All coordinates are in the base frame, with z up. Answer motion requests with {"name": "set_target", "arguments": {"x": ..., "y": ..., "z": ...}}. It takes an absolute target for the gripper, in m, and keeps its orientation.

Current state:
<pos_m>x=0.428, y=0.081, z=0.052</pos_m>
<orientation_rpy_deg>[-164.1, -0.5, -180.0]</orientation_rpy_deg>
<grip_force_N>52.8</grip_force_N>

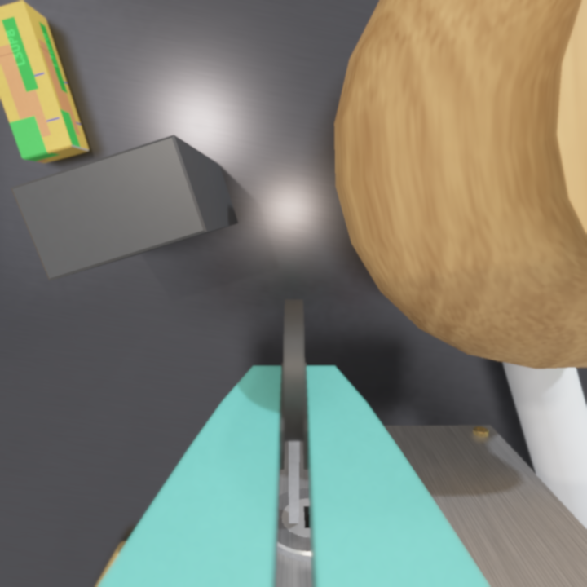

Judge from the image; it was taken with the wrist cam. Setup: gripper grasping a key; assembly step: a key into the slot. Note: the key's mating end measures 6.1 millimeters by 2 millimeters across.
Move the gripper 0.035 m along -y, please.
{"name": "set_target", "arguments": {"x": 0.428, "y": 0.046, "z": 0.052}}
